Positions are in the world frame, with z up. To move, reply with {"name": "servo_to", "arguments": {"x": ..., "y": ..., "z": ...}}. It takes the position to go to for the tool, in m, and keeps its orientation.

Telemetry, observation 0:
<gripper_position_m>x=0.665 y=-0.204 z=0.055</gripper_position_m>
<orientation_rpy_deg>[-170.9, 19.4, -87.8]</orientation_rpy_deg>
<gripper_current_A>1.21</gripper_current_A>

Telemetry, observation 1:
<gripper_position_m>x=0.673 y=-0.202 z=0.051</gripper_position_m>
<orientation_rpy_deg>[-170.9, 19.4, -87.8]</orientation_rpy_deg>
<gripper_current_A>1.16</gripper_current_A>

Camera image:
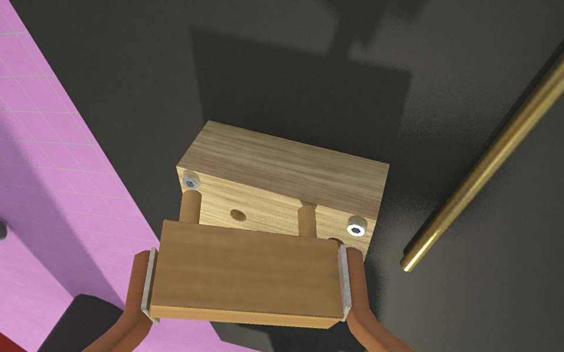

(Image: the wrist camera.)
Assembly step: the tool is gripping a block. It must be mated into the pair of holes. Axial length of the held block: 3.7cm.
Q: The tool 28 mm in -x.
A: {"name": "servo_to", "arguments": {"x": 0.645, "y": -0.202, "z": 0.051}}
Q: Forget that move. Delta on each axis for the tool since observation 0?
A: x=0.008 y=0.002 z=-0.004
